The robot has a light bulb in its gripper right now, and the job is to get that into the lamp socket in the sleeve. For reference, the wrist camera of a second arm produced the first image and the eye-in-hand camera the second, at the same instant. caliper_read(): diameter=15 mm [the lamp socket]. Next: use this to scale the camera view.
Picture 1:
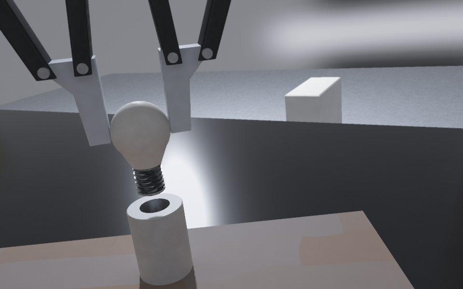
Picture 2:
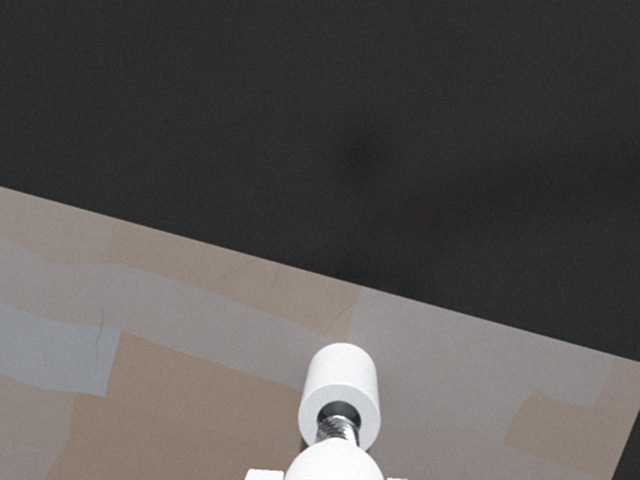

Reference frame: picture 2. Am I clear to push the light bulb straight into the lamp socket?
Yes. It's lined up and straight, so slide it straight in.
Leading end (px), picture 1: (151, 190)
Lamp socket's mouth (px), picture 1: (154, 205)
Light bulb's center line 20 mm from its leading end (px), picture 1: (144, 152)
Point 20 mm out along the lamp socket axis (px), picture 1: (147, 168)
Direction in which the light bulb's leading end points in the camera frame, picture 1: [0.10, 0.94, 0.33]
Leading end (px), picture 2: (337, 435)
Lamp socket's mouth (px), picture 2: (338, 421)
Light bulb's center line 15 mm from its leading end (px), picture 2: (336, 462)
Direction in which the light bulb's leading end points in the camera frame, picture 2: [0.06, -0.16, 0.99]
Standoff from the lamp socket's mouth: 8 mm
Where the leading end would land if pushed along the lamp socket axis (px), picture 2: (338, 421)
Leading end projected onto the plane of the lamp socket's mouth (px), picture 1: (154, 205)

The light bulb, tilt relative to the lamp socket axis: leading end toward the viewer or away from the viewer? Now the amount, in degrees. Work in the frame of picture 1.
0 degrees

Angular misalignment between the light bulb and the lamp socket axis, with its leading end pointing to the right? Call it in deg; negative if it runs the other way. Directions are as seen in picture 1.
0
